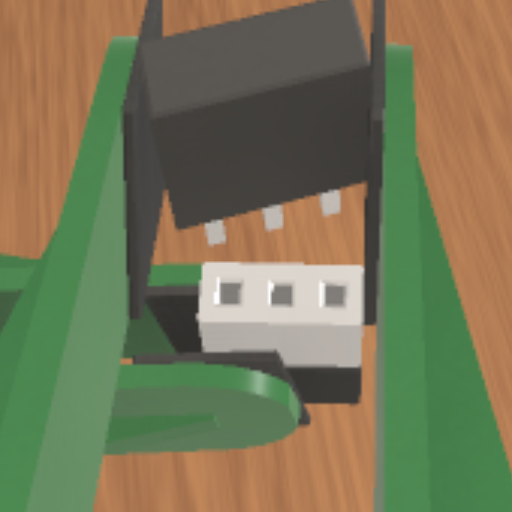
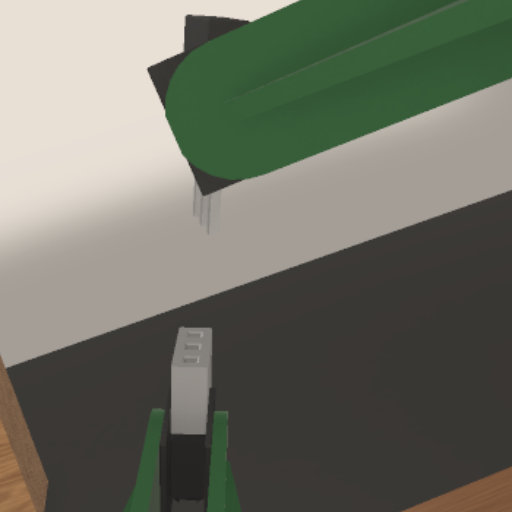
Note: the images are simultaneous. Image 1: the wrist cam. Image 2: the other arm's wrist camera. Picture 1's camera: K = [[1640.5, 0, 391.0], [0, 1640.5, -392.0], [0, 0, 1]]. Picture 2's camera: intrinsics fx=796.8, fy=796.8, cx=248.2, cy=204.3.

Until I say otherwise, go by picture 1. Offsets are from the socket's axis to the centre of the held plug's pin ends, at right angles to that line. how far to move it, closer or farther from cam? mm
farther, 1.6 mm

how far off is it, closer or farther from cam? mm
closer, 1.6 mm

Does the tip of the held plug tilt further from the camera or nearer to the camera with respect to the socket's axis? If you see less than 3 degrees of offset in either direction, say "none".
none

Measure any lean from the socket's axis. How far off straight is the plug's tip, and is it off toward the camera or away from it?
2°, away from the camera

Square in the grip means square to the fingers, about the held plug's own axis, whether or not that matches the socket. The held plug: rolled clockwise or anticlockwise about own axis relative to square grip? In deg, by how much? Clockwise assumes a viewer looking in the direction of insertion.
Anticlockwise, 16 degrees

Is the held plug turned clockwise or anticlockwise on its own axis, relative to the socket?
Anticlockwise

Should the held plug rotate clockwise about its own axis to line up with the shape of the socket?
Yes
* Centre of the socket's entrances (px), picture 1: (281, 293)
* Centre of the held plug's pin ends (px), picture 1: (273, 220)
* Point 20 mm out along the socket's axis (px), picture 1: (275, 205)
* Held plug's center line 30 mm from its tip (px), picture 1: (254, 63)
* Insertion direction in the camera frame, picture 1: [-0.02, 0.69, 0.72]
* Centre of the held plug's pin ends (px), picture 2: (205, 224)
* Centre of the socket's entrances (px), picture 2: (192, 346)
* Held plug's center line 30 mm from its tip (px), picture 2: (215, 29)
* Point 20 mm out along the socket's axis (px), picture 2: (194, 228)
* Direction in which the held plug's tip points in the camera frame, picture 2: [-0.07, 0.97, 0.25]
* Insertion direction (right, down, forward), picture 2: [-0.03, 0.97, 0.23]
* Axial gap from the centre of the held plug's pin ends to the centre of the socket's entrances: 20.7 mm
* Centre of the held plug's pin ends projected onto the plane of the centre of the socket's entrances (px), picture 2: (202, 346)
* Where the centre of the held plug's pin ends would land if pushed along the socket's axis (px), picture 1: (279, 310)
